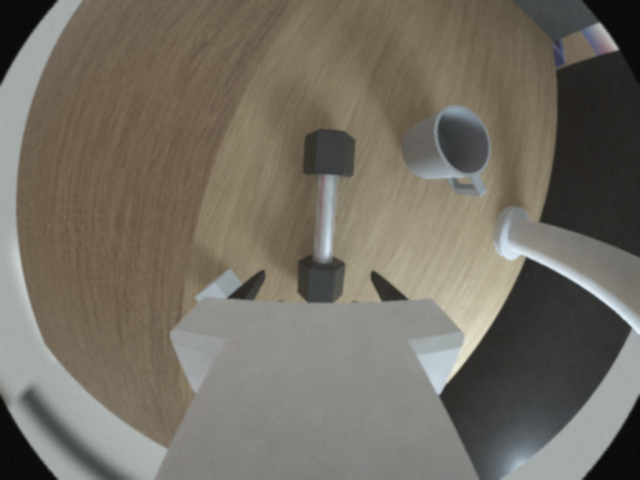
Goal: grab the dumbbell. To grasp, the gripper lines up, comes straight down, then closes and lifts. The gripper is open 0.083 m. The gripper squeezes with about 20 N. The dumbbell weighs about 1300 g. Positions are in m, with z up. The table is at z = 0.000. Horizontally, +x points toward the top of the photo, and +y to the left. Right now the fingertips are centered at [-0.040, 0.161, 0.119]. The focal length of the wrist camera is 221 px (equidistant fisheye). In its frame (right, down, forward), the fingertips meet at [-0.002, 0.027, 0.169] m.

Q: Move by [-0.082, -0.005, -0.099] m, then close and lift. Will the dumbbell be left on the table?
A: Yes
